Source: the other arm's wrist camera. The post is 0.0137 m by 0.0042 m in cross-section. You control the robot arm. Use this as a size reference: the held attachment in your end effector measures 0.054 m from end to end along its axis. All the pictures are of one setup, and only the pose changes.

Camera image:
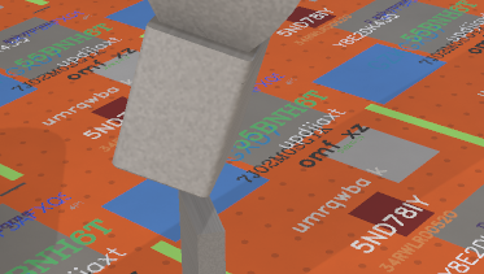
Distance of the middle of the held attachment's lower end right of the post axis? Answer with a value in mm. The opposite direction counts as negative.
-3.0
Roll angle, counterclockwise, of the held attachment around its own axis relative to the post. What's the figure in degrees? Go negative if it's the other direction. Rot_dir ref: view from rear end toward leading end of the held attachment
-26
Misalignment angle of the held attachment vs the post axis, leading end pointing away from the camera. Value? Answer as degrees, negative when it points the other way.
-3
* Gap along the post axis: 10.1 mm

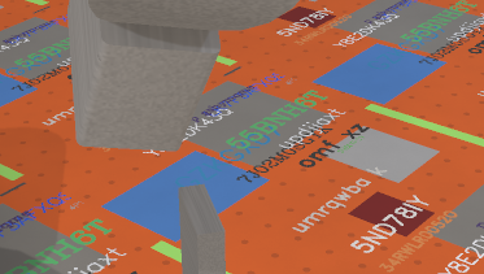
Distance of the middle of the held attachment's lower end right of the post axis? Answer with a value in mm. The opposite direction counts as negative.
-10.2
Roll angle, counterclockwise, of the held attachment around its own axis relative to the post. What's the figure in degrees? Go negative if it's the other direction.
-3
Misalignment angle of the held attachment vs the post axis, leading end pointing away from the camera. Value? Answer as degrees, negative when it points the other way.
+26
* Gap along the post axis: 22.0 mm

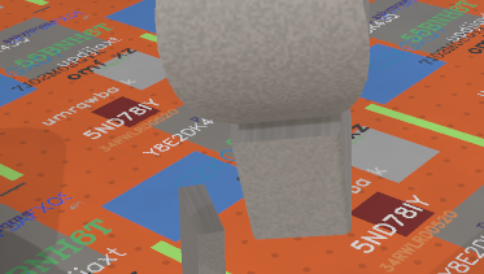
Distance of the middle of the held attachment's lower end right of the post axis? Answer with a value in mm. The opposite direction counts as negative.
+15.4
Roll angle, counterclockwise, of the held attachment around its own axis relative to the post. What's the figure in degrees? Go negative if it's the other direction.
-20
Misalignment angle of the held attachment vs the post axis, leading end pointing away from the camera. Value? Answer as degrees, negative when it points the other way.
+17
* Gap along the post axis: 4.3 mm

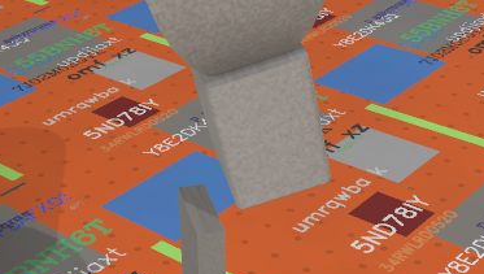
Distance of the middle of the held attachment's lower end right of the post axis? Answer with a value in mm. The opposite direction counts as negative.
+10.0
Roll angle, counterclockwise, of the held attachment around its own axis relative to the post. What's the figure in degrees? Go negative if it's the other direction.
-3
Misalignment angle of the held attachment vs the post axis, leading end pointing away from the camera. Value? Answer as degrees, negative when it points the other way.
+3
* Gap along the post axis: 5.5 mm

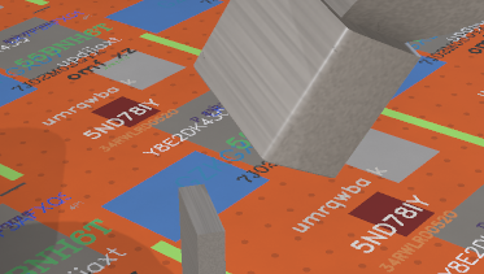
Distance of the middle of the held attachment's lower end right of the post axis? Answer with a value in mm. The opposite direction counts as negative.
+9.0
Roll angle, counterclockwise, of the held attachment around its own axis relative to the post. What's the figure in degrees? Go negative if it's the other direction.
+14
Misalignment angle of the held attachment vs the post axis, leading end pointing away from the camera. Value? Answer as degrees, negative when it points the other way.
-4
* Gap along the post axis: 14.3 mm

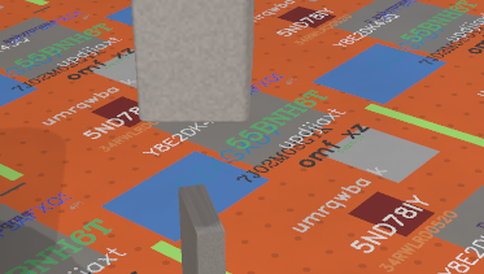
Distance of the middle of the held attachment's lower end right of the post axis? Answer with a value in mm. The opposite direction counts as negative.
+0.4
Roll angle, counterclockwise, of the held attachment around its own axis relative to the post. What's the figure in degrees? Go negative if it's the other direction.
-17
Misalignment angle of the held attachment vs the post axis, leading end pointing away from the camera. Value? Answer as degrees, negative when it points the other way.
+1
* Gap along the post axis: 21.6 mm

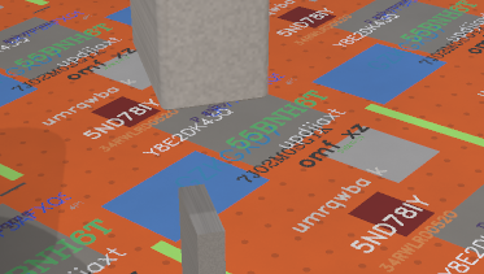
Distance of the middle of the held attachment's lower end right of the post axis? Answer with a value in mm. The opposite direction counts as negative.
0.0
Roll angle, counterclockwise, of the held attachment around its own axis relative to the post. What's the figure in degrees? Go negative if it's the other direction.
0
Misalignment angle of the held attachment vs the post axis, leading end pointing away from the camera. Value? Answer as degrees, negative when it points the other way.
0
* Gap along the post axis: 22.5 mm

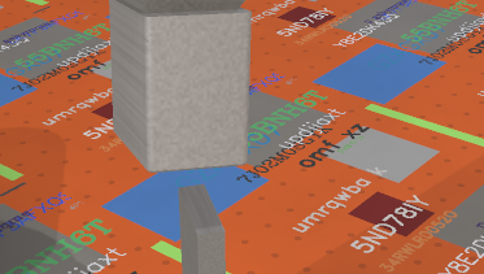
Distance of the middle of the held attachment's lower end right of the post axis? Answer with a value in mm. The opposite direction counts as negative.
-3.2
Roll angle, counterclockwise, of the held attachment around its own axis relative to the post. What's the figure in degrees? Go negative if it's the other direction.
+4
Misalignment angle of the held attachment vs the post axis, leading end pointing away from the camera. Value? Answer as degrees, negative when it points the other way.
-14
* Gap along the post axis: 11.1 mm
